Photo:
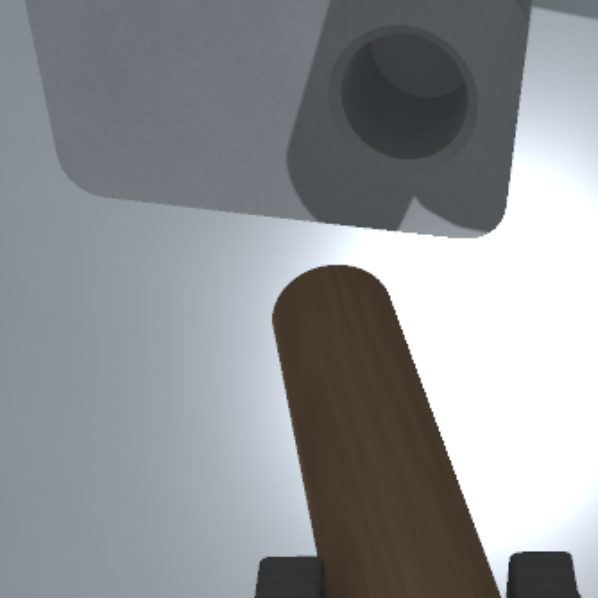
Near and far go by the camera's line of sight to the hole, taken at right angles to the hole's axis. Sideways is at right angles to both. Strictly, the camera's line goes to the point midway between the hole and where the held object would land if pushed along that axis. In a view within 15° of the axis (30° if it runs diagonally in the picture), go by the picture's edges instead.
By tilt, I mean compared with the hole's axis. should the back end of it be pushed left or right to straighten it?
left

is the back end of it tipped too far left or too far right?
right

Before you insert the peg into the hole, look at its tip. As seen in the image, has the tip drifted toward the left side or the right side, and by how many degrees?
The left side, 19.3 degrees

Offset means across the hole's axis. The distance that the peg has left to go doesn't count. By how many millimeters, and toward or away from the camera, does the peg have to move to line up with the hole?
36 mm toward the camera.

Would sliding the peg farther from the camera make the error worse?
Yes

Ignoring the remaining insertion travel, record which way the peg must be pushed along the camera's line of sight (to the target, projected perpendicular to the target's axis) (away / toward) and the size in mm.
Toward, 36 mm
